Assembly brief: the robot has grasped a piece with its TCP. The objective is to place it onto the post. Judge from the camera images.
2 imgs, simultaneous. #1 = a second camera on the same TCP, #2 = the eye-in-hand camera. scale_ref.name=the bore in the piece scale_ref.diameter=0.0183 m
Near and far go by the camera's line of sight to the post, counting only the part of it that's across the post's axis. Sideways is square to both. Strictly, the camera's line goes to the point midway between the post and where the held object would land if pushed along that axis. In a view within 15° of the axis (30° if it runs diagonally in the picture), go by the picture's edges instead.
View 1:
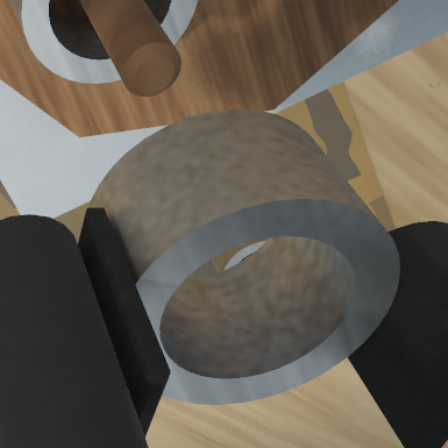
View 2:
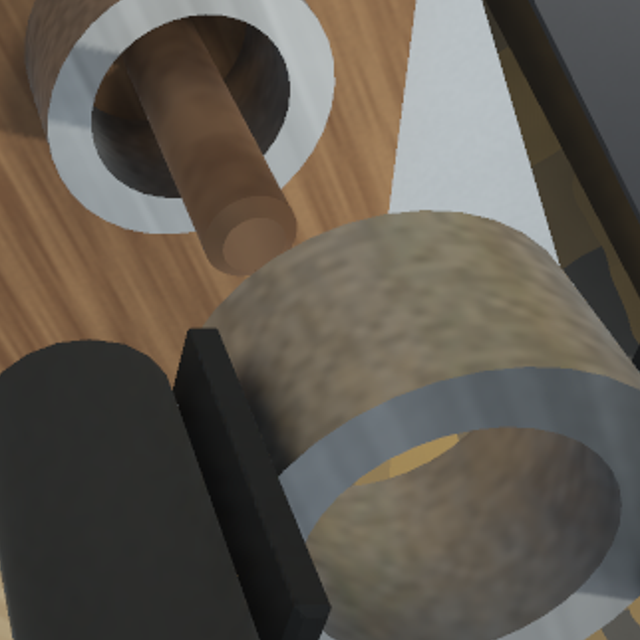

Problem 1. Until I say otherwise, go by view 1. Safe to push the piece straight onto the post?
Yes. It's lined up and straight, so push it straight on.
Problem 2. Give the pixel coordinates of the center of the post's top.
(154, 74)
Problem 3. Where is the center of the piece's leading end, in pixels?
(202, 215)
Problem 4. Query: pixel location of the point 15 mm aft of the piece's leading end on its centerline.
(252, 306)
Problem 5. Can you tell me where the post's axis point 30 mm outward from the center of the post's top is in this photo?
(237, 211)
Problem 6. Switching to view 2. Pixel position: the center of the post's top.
(254, 244)
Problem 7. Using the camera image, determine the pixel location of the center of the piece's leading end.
(370, 383)
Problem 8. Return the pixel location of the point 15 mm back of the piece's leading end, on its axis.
(450, 538)
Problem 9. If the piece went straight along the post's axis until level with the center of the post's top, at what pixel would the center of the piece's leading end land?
(272, 195)
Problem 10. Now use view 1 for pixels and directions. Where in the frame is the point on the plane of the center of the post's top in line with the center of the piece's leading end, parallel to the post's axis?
(142, 106)
